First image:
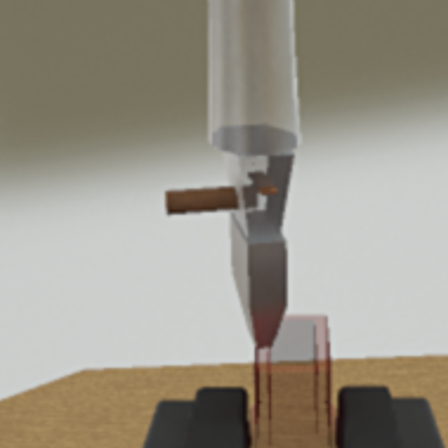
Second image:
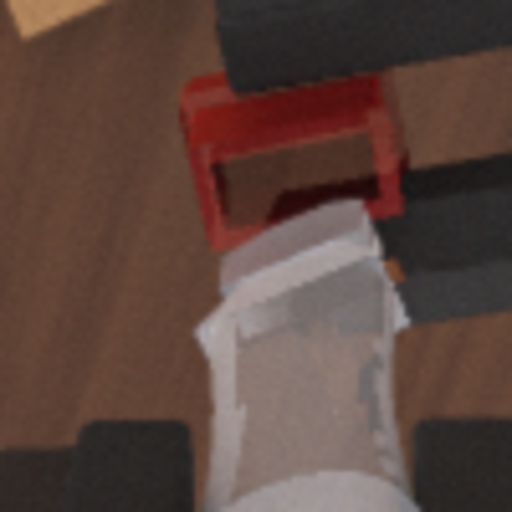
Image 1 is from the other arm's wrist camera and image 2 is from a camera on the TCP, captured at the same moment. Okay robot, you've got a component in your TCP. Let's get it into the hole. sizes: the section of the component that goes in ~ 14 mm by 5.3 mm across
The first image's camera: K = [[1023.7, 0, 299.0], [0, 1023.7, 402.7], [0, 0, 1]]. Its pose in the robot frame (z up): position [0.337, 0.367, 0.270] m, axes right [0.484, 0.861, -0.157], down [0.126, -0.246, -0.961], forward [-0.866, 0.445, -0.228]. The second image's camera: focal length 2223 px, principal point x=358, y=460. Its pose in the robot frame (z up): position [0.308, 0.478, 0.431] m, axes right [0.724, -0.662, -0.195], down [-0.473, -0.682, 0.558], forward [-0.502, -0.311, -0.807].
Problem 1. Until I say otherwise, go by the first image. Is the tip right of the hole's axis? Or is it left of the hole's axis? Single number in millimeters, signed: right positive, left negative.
-5

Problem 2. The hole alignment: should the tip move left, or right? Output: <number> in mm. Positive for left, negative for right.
-5

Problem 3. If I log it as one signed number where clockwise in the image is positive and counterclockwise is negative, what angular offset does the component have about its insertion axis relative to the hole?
-12°

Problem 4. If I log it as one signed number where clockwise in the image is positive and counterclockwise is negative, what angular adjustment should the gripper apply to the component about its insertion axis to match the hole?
12°

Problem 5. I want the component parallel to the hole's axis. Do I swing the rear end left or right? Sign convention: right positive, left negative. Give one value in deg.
0

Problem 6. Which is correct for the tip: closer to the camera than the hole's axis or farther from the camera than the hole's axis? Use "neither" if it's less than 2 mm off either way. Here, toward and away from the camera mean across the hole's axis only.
neither
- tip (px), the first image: x=260, y=339
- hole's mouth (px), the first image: x=292, y=341
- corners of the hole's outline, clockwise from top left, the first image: x=269, y=319, x=315, y=319, x=317, y=365, x=267, y=366
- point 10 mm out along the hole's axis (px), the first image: x=291, y=275
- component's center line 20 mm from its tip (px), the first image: x=256, y=203
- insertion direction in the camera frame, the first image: [0.00, 0.88, 0.48]
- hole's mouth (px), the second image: x=296, y=181
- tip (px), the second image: x=302, y=227
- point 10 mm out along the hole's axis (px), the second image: x=296, y=210
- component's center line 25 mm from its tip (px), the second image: x=302, y=313
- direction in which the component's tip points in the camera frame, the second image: [-0.02, -0.40, 0.92]
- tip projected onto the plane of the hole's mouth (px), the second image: x=302, y=226
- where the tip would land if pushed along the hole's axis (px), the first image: x=260, y=340
